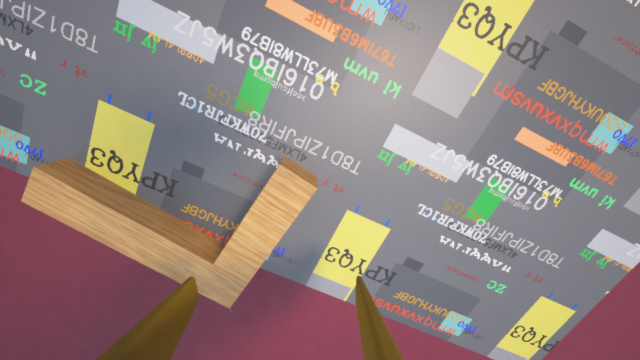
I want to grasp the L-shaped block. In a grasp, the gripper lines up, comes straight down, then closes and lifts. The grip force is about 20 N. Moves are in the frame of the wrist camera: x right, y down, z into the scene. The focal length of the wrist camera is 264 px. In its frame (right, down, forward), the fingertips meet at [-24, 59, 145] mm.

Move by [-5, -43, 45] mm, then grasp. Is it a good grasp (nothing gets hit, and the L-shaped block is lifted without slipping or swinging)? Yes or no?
Yes

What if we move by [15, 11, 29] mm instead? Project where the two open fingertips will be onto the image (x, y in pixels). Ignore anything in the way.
[240, 287] and [372, 286]
